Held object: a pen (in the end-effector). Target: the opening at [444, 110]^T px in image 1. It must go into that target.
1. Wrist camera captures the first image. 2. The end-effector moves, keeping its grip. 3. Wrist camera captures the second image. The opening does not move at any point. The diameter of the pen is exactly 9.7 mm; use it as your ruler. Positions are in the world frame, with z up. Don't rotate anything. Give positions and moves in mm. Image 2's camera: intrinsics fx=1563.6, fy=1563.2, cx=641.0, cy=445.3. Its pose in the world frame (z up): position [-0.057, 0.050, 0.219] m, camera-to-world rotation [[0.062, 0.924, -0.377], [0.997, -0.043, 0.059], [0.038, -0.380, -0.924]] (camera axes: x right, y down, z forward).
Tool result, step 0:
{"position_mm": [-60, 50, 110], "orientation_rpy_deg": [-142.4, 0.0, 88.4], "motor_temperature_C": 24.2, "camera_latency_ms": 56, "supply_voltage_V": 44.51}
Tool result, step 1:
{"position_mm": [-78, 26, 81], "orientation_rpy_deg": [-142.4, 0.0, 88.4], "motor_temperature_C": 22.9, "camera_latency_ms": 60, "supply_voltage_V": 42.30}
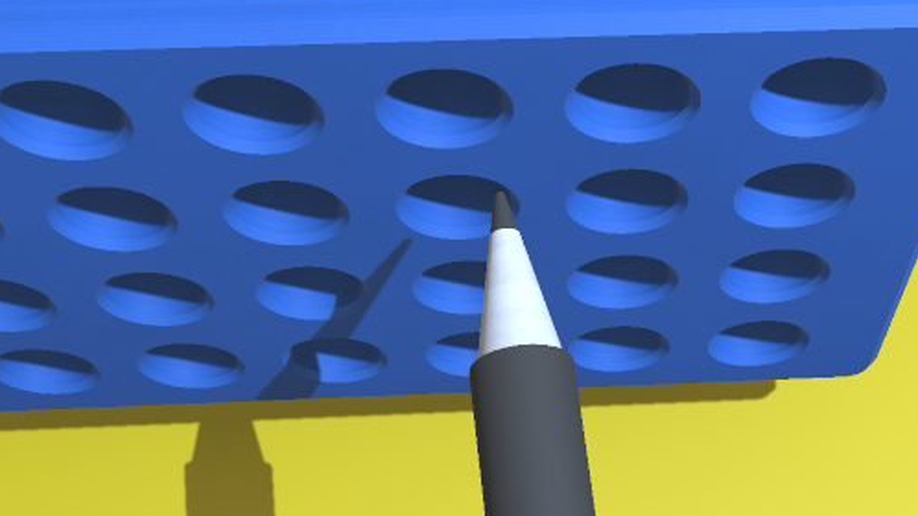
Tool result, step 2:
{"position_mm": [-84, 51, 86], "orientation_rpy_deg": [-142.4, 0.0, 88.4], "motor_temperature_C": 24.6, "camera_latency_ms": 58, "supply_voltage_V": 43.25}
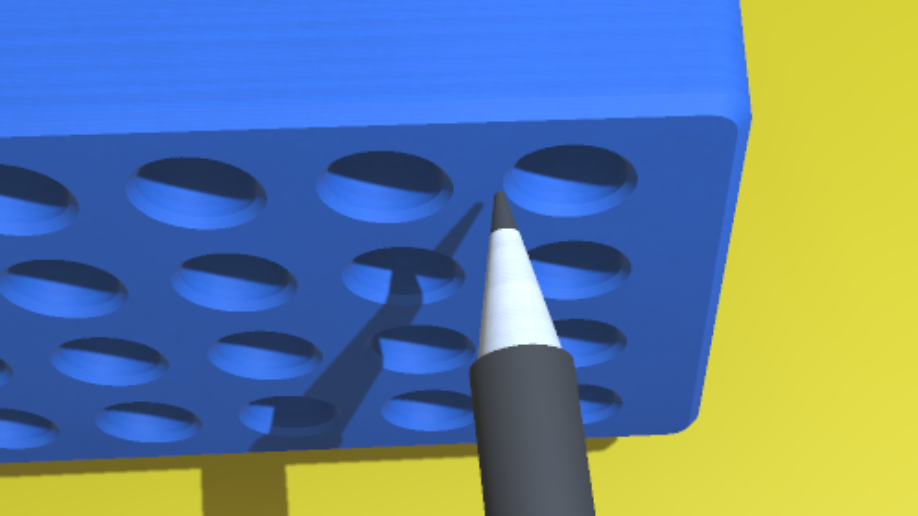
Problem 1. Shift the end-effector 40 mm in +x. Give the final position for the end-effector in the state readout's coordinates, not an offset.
[-44, 51, 86]
